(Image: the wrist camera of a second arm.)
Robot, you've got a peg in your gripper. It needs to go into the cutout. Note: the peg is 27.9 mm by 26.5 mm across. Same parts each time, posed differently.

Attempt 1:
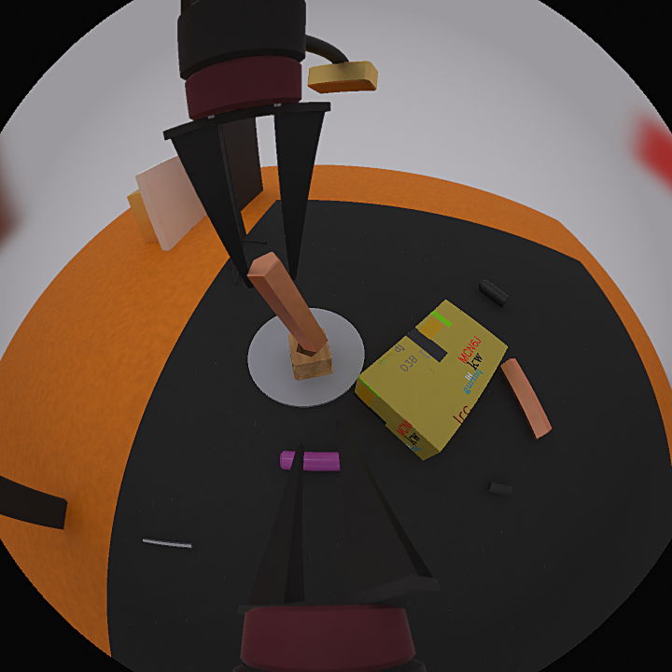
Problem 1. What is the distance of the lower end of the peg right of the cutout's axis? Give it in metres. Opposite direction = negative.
0.007
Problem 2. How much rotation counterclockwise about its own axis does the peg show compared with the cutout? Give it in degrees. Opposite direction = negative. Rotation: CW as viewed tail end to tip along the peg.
0
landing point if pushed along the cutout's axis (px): [315, 347]
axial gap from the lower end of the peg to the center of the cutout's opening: 0.009 m

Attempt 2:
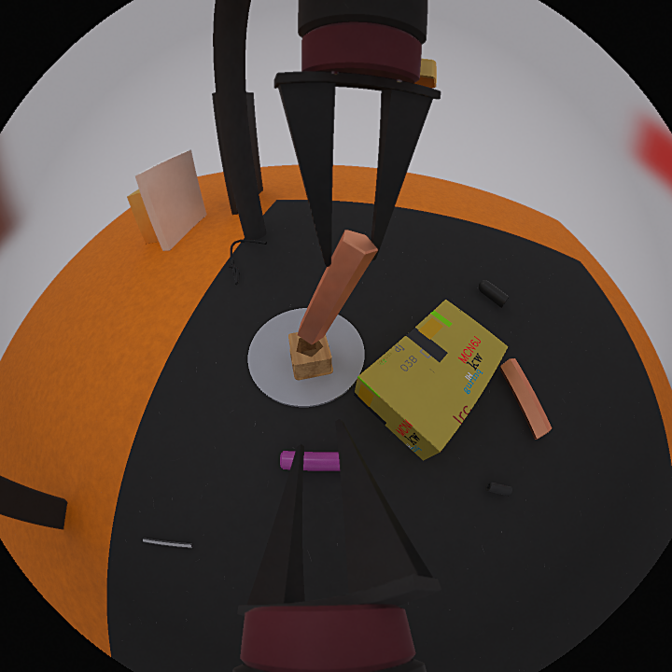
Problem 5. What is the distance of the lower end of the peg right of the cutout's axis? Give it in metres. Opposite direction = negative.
0.002
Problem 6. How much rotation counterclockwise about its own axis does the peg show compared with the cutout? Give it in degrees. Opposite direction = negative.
-3
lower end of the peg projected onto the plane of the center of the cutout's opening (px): [311, 348]
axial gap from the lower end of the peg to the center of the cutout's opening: 0.028 m

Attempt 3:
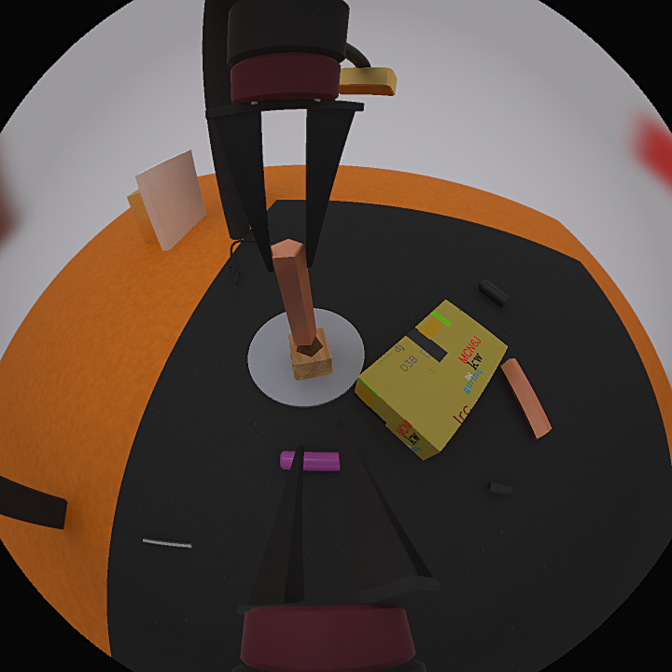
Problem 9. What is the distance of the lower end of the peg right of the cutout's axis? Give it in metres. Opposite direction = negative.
-0.004
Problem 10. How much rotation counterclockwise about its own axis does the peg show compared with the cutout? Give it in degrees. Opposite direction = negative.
22
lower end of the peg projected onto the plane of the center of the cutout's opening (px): [304, 341]
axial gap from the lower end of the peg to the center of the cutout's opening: 0.008 m

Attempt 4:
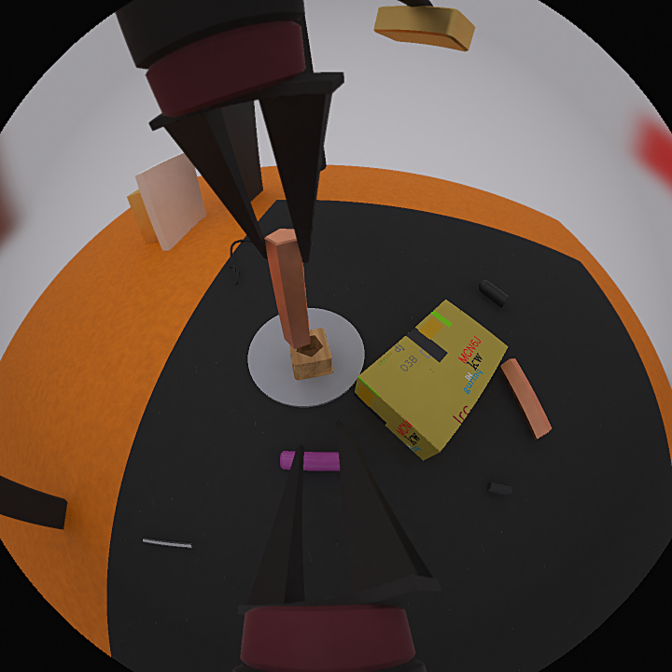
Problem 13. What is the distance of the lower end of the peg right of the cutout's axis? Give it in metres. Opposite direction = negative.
-0.010
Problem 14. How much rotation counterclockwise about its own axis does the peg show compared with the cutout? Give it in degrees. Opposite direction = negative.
-26
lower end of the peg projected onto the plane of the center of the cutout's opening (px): [300, 350]
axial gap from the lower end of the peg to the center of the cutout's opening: 0.022 m
